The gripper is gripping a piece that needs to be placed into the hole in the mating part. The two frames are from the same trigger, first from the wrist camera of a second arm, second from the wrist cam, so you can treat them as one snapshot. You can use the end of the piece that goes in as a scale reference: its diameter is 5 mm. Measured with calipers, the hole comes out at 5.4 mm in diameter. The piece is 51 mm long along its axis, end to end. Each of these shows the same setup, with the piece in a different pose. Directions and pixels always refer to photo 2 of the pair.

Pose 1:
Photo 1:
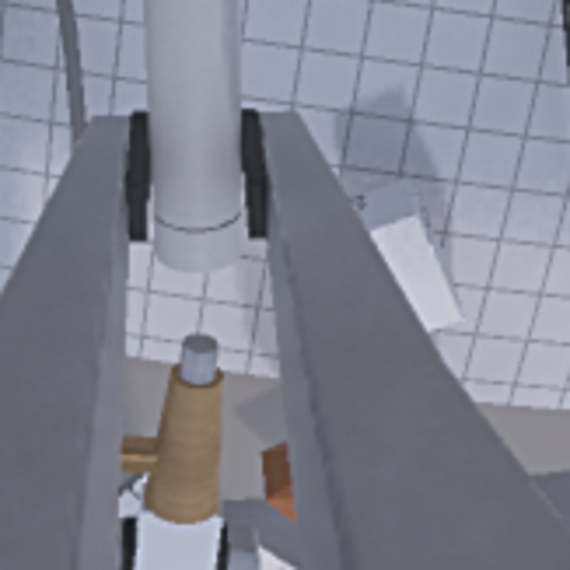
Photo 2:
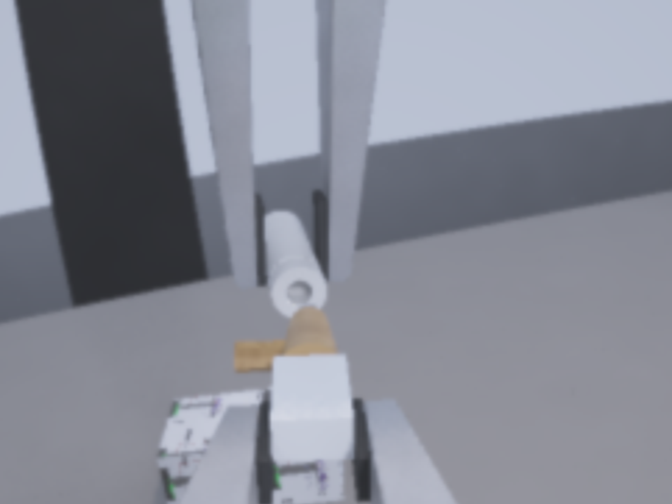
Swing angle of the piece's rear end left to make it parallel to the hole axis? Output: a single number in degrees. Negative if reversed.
-5.8
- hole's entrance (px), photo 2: [299, 293]
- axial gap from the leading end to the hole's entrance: 14 mm

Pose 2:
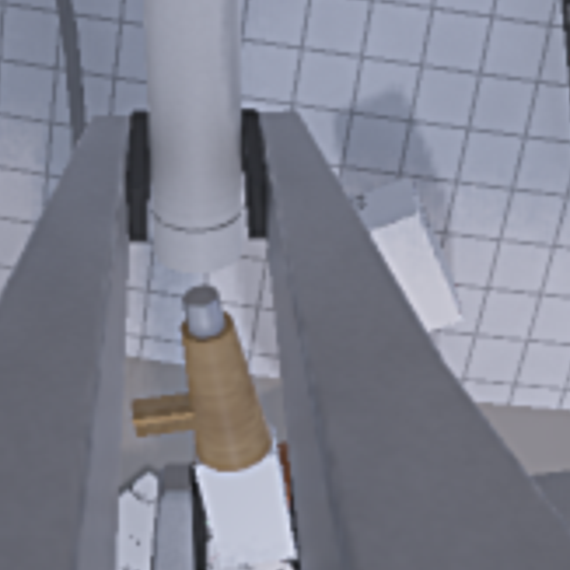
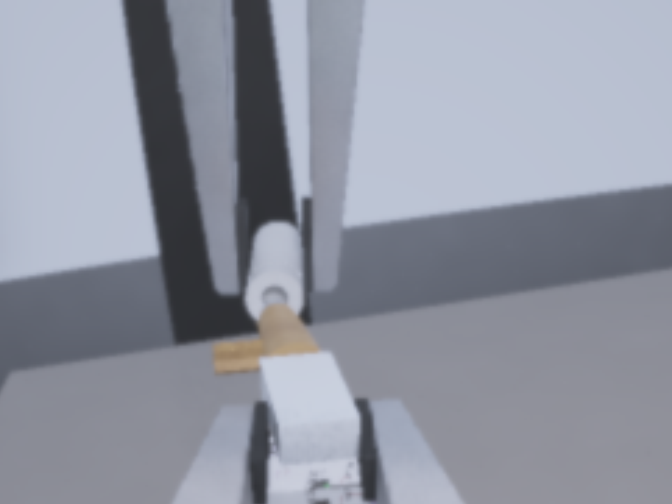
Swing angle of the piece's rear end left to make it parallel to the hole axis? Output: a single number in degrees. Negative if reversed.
8.7
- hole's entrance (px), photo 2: [274, 298]
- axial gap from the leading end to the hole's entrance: 7 mm
